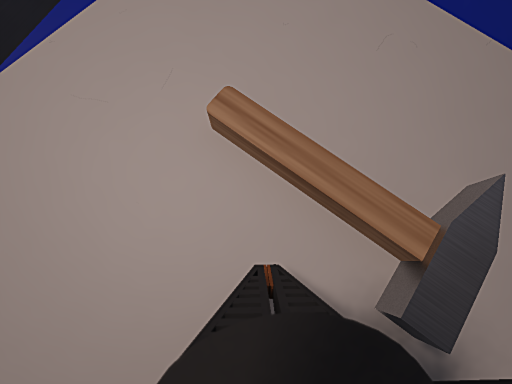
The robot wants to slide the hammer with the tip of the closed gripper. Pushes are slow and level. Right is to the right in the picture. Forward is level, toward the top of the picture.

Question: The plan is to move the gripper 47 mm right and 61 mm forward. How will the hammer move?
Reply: It slides, and turns clockwise by about 20° (seen from above).

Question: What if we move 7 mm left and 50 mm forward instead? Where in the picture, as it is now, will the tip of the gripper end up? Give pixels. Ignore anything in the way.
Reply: (253, 183)

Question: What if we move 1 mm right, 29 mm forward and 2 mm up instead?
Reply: (268, 218)

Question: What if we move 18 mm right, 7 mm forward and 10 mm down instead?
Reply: (294, 257)

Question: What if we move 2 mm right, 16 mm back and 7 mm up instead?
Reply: (272, 303)

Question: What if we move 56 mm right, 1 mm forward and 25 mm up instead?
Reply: (390, 270)
